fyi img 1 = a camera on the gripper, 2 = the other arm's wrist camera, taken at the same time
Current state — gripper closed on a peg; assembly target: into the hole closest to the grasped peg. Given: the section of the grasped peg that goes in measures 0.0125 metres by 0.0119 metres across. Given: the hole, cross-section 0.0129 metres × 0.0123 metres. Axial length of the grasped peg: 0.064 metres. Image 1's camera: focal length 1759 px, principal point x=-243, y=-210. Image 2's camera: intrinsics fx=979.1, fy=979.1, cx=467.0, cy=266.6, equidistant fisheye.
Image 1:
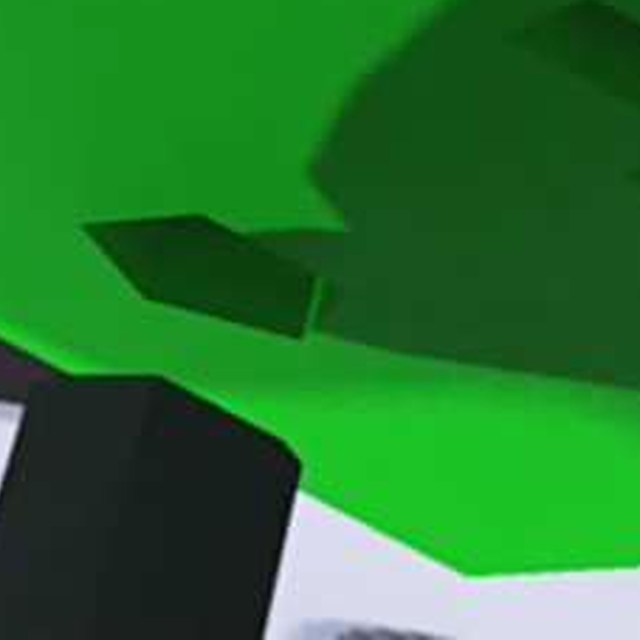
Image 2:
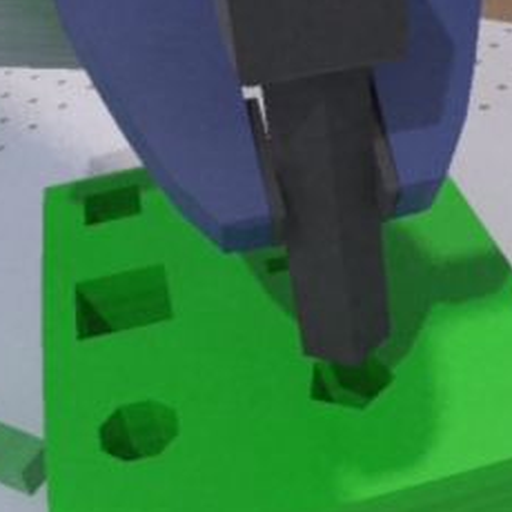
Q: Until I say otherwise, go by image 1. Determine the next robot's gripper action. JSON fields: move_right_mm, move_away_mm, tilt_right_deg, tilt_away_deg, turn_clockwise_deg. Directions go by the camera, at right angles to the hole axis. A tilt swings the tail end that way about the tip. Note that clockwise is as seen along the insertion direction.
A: {"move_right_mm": 0.2, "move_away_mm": -0.1, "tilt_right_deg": 0, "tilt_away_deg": 0, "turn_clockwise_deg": 0}
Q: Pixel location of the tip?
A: x=172, y=419
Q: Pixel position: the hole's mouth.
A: x=212, y=275
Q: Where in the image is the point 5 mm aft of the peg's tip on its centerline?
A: x=143, y=524
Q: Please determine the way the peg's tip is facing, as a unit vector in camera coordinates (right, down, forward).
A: [0.38, -0.77, 0.51]
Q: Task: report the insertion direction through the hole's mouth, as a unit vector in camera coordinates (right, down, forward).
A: [0.37, -0.78, 0.51]
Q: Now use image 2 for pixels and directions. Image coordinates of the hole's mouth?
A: x=349, y=378
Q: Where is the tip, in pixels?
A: x=344, y=340
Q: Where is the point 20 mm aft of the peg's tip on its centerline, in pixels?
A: x=328, y=220
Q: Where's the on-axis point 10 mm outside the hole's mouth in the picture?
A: x=343, y=325
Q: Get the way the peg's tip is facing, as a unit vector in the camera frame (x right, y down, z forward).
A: [0.02, 0.80, 0.60]
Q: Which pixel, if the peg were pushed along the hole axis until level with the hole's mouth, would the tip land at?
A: x=349, y=379
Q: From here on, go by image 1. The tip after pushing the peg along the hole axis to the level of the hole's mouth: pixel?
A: x=209, y=274
